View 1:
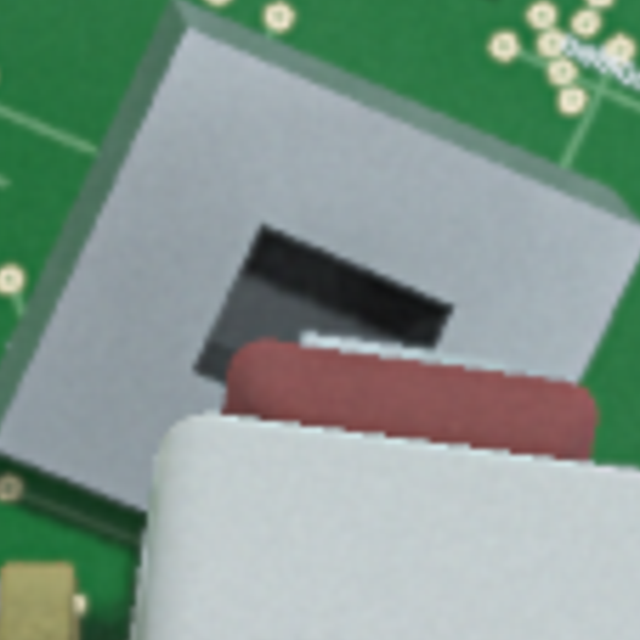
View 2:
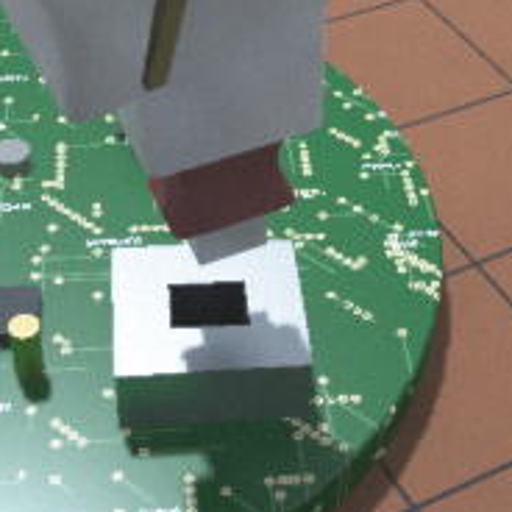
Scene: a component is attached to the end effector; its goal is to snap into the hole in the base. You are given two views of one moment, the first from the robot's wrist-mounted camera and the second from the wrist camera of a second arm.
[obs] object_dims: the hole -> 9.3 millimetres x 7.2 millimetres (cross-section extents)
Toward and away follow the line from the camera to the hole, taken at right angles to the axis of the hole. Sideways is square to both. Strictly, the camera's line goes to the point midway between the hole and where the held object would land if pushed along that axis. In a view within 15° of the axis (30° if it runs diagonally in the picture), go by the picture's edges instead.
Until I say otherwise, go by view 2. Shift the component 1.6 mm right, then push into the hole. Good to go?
Not yet. That move goes the wrong way. Swing the component's rear end 3° right and 7° away from the camera, pivoting on its tip. Twist it 17° clockwise, as seen from its rear end. Shift the component 1.6 mm left. Then guide it straight in.
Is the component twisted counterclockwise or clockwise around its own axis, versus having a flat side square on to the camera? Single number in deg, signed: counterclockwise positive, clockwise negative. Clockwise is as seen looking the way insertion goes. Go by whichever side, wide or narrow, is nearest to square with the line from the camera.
19
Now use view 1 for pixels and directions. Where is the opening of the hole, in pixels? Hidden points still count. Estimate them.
[323, 338]
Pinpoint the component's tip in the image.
[392, 413]
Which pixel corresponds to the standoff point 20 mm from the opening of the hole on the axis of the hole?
[382, 465]
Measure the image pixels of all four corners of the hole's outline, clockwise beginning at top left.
[261, 222], [455, 306], [385, 453], [190, 371]
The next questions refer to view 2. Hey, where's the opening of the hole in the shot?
[208, 304]
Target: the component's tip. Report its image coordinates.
[223, 237]
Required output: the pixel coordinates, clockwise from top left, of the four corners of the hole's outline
[167, 283], [245, 280], [250, 324], [170, 329]
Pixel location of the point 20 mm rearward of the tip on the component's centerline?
[217, 112]
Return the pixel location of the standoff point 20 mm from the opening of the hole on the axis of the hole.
[209, 177]
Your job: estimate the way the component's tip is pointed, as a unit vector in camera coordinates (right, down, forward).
[0.01, 0.66, 0.75]
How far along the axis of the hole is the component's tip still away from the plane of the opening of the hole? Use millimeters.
10.7 mm
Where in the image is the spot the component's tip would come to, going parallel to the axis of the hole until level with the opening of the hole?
[222, 302]
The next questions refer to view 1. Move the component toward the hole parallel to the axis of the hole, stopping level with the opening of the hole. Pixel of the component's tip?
[360, 349]
